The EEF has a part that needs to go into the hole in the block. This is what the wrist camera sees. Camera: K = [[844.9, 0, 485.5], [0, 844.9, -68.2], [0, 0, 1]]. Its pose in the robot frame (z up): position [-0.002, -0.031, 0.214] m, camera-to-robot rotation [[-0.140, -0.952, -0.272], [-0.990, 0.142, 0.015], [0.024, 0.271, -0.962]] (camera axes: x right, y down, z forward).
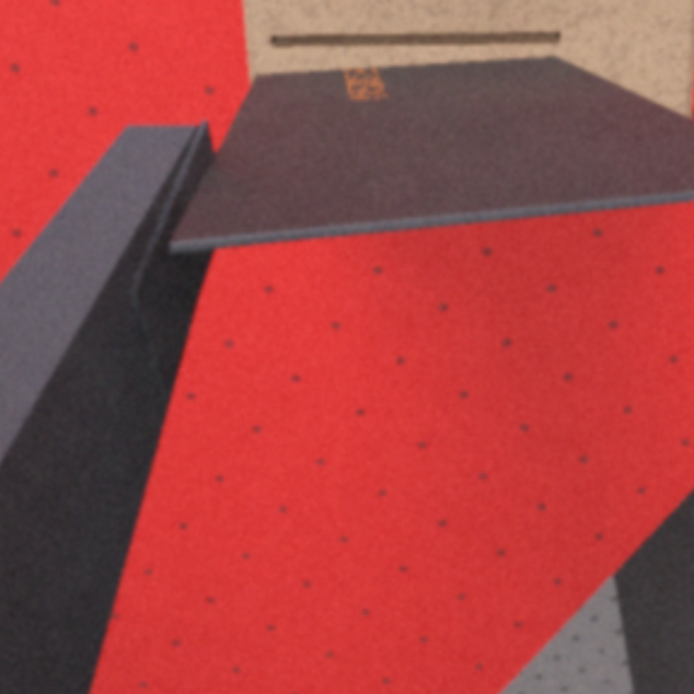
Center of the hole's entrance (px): [416, 40]
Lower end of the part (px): [410, 66]
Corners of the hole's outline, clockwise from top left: [270, 35], [560, 32], [560, 44], [271, 48]
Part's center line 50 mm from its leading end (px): [453, 123]
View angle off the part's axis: 10°
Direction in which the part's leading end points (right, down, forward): [-0.19, 0.02, 0.98]
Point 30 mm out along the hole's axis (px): [405, 114]
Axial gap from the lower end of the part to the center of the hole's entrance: 11 mm
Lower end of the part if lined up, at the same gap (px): [413, 64]
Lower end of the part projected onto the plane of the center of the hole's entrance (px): [414, 42]

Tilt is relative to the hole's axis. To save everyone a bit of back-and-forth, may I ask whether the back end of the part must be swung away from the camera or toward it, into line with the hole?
Away

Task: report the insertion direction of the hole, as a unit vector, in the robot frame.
[0.00, 0.00, -1.00]

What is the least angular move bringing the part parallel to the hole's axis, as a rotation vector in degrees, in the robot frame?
[-12, -15, 0]

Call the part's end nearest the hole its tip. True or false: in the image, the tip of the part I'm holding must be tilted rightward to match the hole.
True

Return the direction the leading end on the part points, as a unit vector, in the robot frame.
[-0.26, 0.21, -0.94]

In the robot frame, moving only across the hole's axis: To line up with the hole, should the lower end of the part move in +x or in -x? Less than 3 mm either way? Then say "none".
none

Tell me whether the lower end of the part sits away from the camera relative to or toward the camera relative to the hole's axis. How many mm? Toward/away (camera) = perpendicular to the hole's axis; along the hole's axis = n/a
Away, 1 mm

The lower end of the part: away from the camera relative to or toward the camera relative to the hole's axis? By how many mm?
Away, 1 mm
